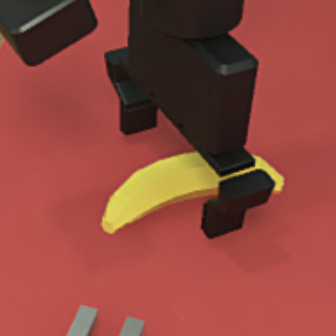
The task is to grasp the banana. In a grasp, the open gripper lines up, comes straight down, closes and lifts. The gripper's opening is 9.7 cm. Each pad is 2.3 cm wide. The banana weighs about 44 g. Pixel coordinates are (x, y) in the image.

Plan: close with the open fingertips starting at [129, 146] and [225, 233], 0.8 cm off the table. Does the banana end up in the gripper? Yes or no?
Yes
